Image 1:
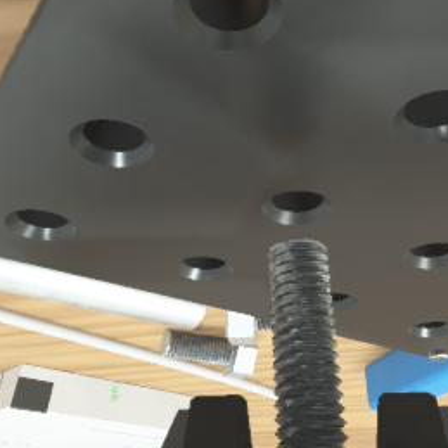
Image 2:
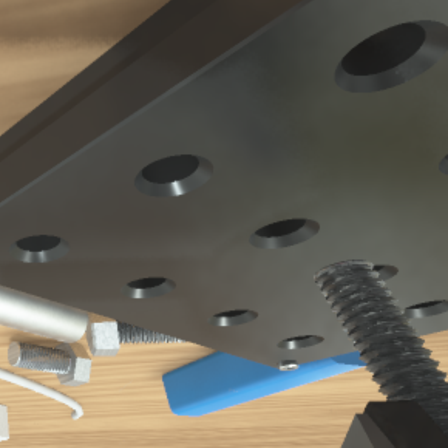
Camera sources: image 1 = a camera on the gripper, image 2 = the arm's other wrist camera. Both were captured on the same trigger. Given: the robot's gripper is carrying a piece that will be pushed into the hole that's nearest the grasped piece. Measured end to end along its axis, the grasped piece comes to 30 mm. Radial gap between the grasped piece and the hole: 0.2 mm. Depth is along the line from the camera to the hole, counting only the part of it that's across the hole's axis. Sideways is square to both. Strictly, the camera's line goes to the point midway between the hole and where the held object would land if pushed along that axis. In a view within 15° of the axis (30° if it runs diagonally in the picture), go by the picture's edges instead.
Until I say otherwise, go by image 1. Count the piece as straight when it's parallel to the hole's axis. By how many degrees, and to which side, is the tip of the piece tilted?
2° to the left
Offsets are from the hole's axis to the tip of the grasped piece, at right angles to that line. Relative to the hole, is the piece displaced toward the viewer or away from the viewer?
Toward the viewer
